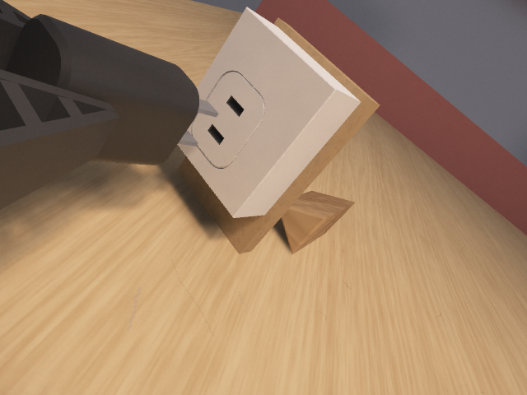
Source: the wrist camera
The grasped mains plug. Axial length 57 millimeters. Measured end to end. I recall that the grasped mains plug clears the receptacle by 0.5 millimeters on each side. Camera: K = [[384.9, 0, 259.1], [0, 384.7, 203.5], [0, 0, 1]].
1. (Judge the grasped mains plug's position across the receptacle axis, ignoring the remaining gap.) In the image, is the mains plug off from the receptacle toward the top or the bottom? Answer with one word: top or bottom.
bottom
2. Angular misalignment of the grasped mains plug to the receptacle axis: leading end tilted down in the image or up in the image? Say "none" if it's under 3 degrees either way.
none
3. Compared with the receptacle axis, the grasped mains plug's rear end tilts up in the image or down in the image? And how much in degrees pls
1 degree up
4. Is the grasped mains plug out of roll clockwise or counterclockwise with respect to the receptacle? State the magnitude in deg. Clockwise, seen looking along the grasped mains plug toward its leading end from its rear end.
1 degree clockwise
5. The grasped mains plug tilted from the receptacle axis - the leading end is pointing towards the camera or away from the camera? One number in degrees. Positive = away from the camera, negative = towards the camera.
2
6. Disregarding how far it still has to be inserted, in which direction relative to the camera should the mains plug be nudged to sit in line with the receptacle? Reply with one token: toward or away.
toward
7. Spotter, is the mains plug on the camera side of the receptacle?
No
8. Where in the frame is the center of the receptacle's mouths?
[225, 120]
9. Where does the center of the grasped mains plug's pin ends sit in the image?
[202, 124]
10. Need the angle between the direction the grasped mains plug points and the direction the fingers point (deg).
0
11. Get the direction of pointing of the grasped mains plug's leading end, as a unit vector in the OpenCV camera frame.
[0.54, -0.03, 0.84]
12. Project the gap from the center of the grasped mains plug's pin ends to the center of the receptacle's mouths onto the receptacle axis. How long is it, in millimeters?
9.0 mm
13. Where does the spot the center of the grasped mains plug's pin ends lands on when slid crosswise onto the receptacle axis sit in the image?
[207, 116]
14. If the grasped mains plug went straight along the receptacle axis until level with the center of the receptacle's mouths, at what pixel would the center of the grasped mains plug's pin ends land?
[220, 127]
